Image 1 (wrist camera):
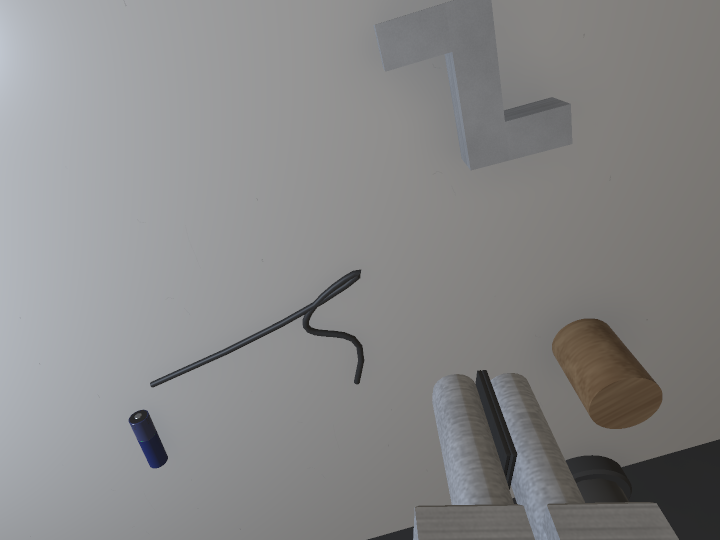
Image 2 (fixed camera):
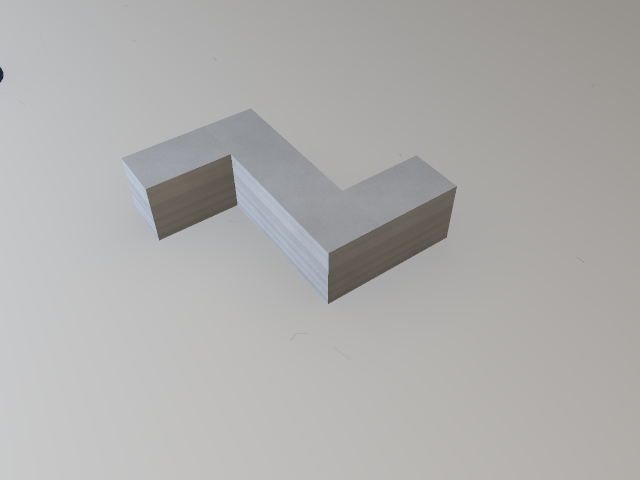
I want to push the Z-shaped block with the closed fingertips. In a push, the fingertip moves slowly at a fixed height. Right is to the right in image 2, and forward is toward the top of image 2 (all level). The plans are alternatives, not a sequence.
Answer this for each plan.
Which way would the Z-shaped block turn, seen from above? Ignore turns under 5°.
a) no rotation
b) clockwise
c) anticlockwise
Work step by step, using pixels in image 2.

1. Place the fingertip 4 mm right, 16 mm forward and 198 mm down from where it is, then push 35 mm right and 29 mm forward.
Center of mass: (286, 198)
Path: (277, 325) to (365, 266)
Looking along the push, its line passes 47 mm right of the center of mass.
Pushing on the right turns it counterclockwise.
Answer: c

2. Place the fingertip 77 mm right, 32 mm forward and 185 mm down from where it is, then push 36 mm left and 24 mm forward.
Center of mass: (286, 198)
Path: (469, 268) to (370, 224)
The line of the push goes through the center of mass.
That leaves almost no lever to turn it.
Answer: a

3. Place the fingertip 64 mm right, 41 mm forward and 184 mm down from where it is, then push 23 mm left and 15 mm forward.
Center of mass: (286, 198)
Path: (434, 250) to (371, 223)
The line of the push goes through the center of mass.
That leaves almost no lever to turn it.
Answer: a
